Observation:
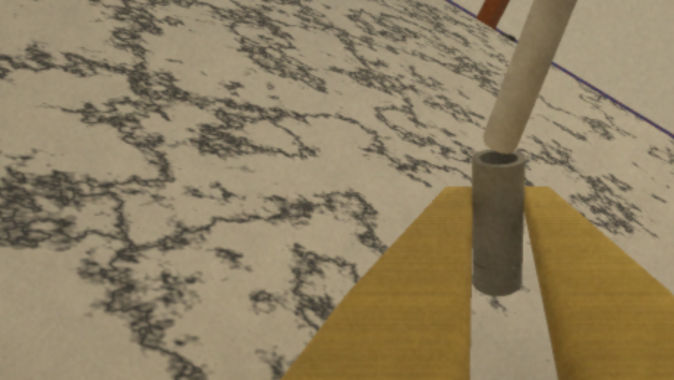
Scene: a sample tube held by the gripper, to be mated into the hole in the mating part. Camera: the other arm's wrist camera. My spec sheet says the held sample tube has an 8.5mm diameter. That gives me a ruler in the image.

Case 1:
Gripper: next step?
Tilt the sample tube's rear end 18° left and 10° away from the camera, pivoting on its tip. Then push it straight in.
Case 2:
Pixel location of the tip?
(498, 144)
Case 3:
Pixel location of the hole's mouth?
(498, 157)
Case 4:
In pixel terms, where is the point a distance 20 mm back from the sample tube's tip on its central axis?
(528, 69)
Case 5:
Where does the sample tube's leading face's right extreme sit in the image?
(514, 148)
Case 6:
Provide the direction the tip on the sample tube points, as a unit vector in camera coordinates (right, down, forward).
[-0.31, 0.83, 0.47]
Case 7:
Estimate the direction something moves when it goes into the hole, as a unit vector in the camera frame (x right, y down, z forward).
[0.00, 0.95, 0.31]
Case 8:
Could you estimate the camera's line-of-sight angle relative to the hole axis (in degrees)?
70
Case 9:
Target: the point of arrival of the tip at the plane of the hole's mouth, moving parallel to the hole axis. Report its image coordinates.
(498, 157)
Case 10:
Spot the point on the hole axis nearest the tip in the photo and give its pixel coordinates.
(498, 144)
